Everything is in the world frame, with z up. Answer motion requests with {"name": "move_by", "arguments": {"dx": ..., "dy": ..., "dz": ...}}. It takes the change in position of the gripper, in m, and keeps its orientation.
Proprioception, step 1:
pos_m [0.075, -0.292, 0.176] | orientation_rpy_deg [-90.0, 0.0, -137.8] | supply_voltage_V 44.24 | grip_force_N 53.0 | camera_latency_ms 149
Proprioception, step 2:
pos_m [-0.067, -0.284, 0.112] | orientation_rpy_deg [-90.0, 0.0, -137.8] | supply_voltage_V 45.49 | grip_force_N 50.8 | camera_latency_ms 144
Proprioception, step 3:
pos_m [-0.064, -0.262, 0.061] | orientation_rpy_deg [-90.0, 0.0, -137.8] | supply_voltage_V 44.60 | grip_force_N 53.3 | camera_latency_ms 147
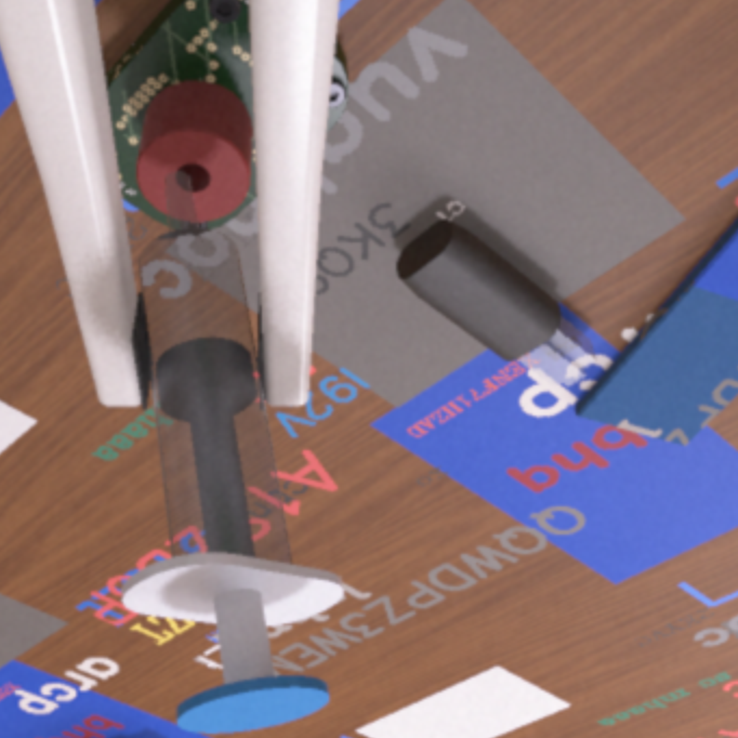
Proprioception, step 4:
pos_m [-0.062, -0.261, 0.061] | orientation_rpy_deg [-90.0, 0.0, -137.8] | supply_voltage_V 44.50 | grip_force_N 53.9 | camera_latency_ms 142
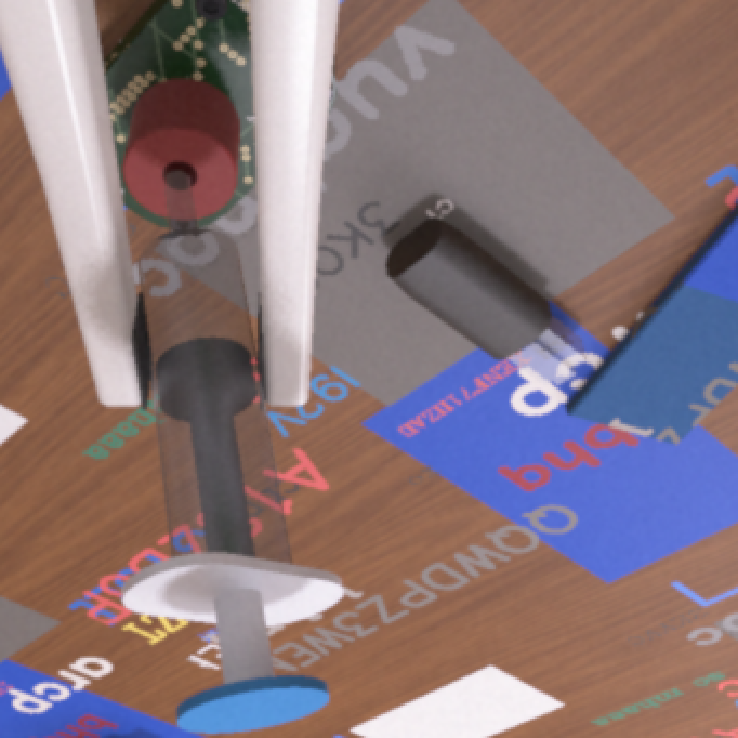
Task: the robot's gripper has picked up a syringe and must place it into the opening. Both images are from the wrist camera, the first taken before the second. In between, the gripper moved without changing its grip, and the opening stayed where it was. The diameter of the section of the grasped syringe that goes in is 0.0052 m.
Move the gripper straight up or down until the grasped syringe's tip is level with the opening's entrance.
{"name": "move_by", "arguments": {"dx": 0.000, "dy": 0.000, "dz": -0.005}}

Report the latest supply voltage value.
44.50 V

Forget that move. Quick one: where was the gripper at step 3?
[-0.064, -0.262, 0.061]
